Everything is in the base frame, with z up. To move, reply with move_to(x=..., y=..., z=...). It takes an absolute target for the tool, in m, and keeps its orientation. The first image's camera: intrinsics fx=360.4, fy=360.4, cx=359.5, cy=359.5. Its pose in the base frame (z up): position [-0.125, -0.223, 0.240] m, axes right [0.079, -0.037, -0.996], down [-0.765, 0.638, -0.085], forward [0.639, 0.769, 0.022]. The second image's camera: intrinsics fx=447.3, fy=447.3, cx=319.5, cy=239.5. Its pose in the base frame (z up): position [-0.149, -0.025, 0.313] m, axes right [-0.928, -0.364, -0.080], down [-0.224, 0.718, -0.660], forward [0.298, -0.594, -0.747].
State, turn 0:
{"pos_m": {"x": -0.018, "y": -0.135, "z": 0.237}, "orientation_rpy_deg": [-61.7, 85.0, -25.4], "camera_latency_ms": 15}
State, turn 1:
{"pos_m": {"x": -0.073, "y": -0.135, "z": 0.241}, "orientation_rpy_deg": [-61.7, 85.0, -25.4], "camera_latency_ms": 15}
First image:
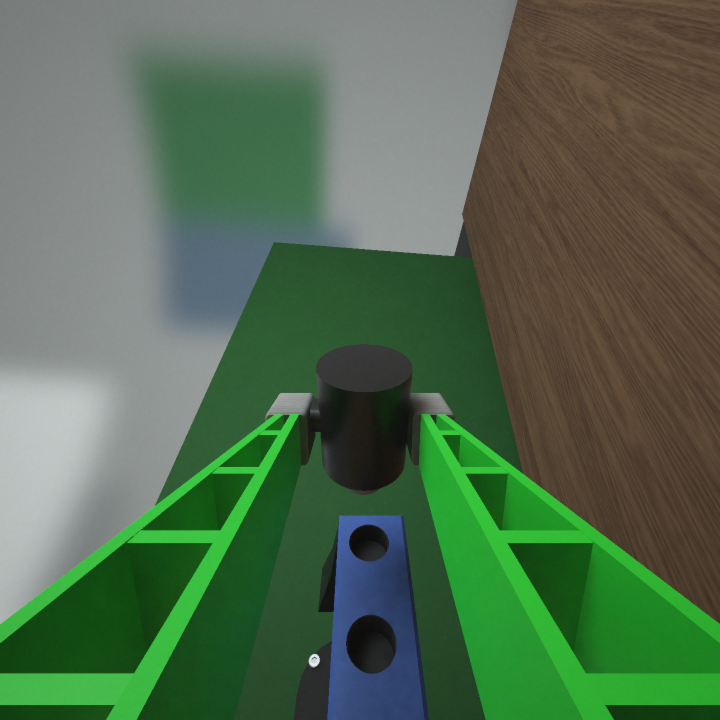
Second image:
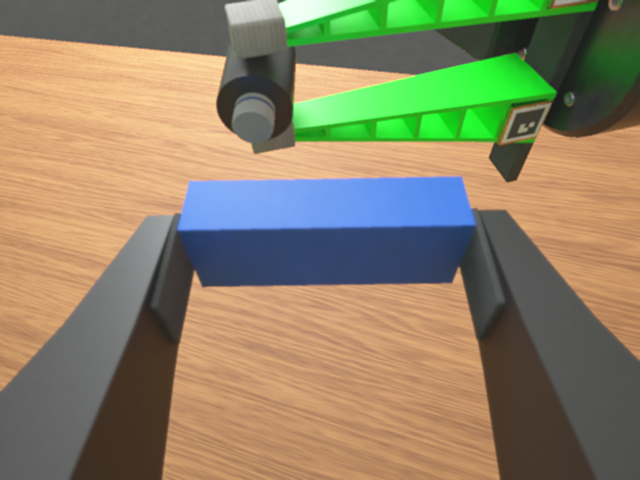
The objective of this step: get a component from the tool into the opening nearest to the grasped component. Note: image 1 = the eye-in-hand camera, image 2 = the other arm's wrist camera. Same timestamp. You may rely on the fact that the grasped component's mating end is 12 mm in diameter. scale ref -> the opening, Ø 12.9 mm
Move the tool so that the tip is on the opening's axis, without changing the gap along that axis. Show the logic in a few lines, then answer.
Now at {"x": -0.073, "y": -0.135, "z": 0.241}
Move by {"x": 0.000, "y": 0.000, "z": -0.002}
x: -0.073 + 0.000 = -0.073
y: -0.135 + 0.000 = -0.135
z: 0.241 - 0.002 = 0.239
=> move_to(x=-0.073, y=-0.135, z=0.239)
